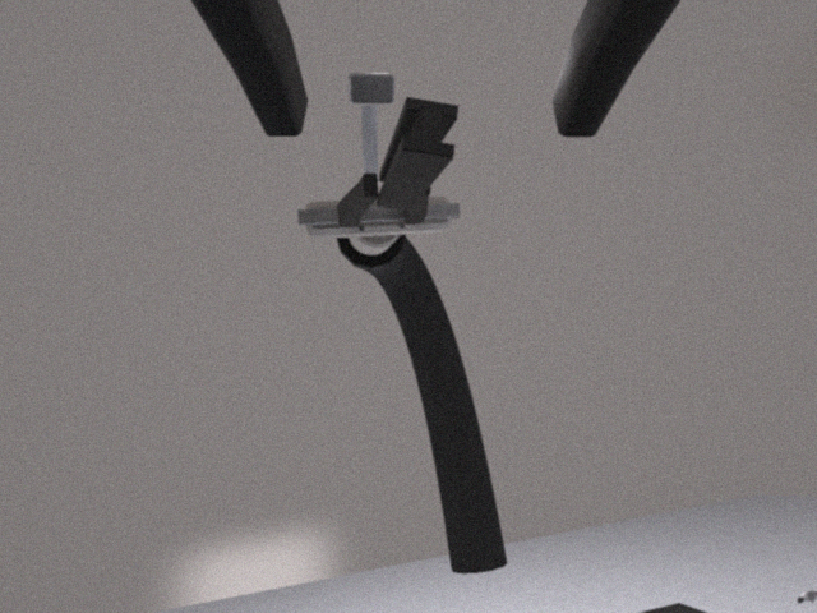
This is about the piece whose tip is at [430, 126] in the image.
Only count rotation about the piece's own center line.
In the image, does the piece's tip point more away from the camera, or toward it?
toward
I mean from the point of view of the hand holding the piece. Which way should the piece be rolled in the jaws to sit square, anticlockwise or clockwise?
clockwise
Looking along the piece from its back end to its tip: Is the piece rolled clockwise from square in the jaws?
no
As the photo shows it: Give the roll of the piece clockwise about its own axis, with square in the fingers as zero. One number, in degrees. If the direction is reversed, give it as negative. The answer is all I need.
+10
